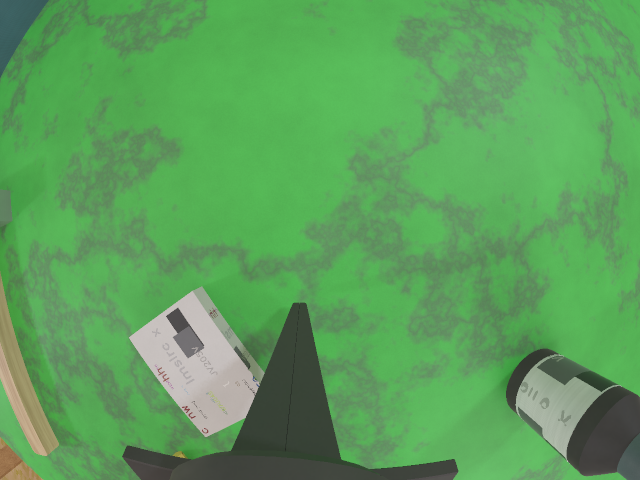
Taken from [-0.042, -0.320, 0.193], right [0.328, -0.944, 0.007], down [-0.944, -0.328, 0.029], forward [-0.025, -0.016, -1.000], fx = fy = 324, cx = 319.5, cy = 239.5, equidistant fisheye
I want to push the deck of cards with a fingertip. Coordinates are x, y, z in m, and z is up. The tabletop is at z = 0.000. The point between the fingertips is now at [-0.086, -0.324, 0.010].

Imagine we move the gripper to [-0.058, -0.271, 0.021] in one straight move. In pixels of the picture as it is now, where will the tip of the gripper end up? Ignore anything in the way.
[223, 229]

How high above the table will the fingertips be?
0.021 m

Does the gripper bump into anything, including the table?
No.

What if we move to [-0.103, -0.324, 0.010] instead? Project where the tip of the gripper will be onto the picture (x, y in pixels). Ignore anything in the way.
[290, 330]
